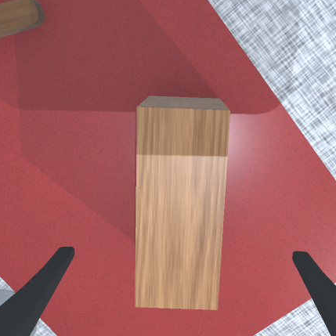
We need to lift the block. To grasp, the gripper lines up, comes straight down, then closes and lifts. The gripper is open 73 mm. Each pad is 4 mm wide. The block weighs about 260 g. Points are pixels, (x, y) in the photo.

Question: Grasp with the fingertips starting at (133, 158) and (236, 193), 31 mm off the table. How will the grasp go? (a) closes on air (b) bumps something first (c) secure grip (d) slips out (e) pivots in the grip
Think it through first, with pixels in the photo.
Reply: Way in: clear.
The fingers overlap it by 39 mm from their tips.
Width at the pads: 53 mm
Once gripped, the pads press on it about 15° from head-on.
Weight: about 260 g
Center of mass: (180, 194), 13 mm horizontally from the middle of where it's gripped
The pads can hold that.
Answer: c
